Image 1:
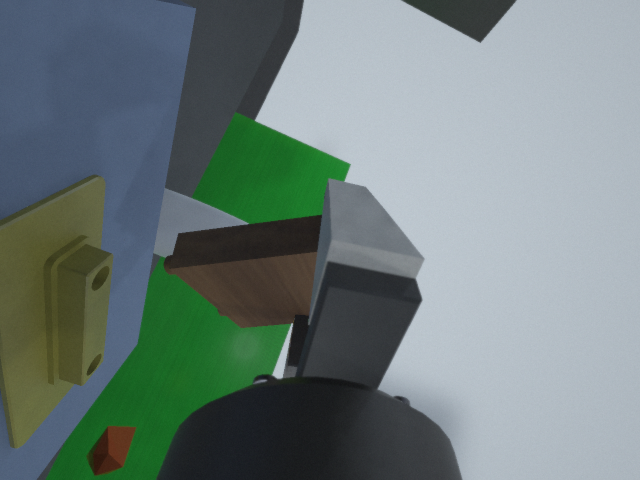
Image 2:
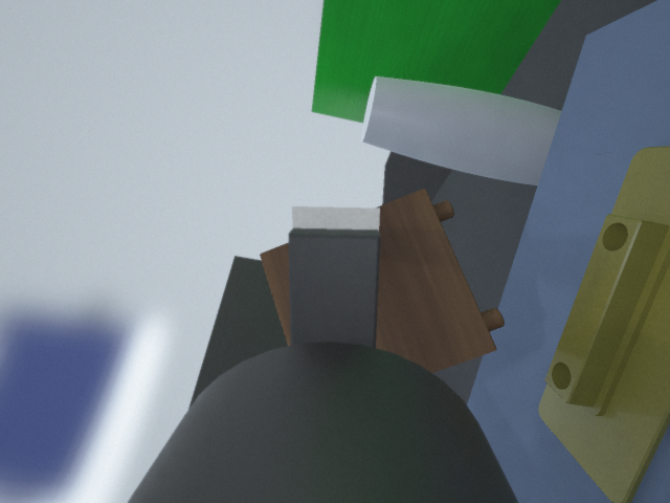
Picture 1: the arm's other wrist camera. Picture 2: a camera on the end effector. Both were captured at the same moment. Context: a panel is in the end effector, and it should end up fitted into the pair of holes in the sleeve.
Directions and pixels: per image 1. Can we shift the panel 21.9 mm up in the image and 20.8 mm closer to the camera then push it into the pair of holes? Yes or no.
No. That move goes the wrong way. Tilt the panel's tail end 21.8 degrees down in the image and 25.3 degrees farther from the camera, pivoting on its leading end. Turn it 26.2 degrees clockwise, as seen from its tail end. Shift the panel 21.9 mm down in the image and 20.8 mm closer to the camera. Then slide it straight in.
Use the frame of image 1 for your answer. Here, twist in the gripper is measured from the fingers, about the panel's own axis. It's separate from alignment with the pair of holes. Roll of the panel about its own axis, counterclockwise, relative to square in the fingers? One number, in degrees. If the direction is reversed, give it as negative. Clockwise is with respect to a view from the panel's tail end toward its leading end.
25.7
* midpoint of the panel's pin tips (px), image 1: [197, 289]
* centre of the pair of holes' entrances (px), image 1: [97, 325]
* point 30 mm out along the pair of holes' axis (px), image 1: [192, 358]
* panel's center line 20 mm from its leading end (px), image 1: [246, 284]
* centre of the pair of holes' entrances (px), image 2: [586, 309]
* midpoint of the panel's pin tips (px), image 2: [474, 260]
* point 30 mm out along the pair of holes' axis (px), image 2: [480, 291]
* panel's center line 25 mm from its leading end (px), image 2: [406, 286]
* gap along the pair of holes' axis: 19.0 mm
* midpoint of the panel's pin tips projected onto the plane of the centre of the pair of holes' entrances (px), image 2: [526, 269]
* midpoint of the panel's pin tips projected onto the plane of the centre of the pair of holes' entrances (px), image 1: [150, 271]
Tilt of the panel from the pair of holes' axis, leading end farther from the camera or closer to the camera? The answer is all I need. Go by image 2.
closer
